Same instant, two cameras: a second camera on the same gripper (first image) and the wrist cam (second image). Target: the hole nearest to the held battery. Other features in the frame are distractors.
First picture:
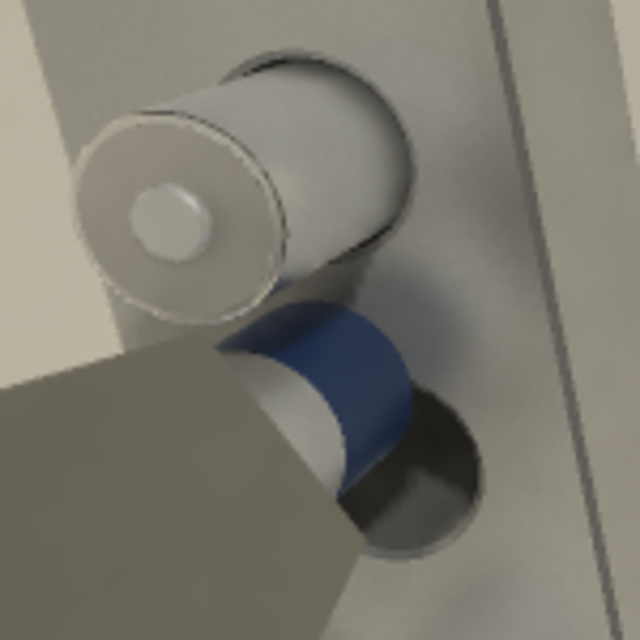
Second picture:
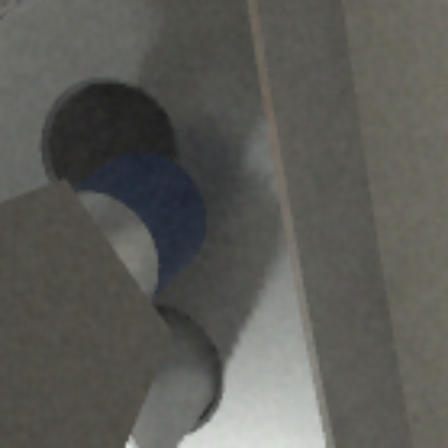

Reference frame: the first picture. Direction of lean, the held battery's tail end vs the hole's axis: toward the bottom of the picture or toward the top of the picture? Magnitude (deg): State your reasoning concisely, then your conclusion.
Tip at (325, 385)
10 mm back along its center line: (276, 423)
If it were straight, that would be at (276, 423)
The difference has a component of 0.0 px toward the top of the picture
At about 12.7 px/mm, that's 0.0 / 12.7 = 0.0 mm
Its tail end leans asin(0.0 / 10) = 0° that way
Answer: 0°
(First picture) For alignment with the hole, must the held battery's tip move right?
Yes
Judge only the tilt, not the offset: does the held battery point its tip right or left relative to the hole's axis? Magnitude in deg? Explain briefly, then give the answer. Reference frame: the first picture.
Tip at (325, 385)
10 mm back along its center line: (276, 423)
If it were straight, that would be at (276, 423)
The difference has a component of 0.0 px right
At about 13.07 px/mm, that's 0.0 / 13.07 = 0.0 mm
Its tail end leans asin(0.0 / 10) = 0° that way
Answer: 0°
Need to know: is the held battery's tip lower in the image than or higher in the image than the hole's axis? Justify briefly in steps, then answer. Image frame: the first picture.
Tip at (325, 385), hole at (383, 467)
Gap along the axis ≈ 0.1 mm
Pushed straight in, it lands at (326, 385)
Its miss has a component of 83.9 px toward the top of the picture
Scale that way ≈ 11.79 px/mm
Offset = 83.9 / 11.79 = 7.1 mm
Answer: Higher
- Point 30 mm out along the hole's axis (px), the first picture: (229, 611)
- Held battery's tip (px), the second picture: (146, 215)
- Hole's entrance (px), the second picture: (109, 152)
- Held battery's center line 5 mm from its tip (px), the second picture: (129, 229)
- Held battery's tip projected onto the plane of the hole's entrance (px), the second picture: (147, 215)
